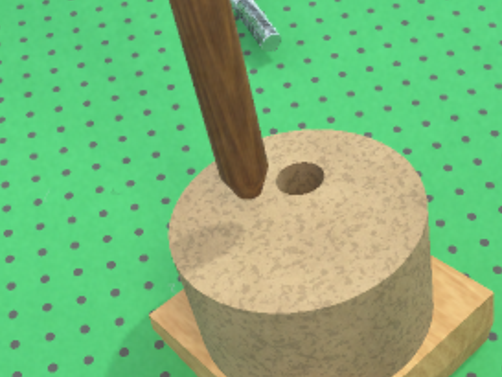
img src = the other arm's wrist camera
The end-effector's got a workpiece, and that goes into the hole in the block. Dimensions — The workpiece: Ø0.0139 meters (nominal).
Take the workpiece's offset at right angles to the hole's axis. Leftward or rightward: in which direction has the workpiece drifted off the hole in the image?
Leftward
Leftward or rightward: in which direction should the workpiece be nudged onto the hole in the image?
Rightward
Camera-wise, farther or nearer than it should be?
Nearer
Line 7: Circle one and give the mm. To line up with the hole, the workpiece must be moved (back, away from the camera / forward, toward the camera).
Back, away from the camera, 13 mm
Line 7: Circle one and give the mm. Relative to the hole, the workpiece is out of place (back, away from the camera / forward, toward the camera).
Forward, toward the camera, 13 mm
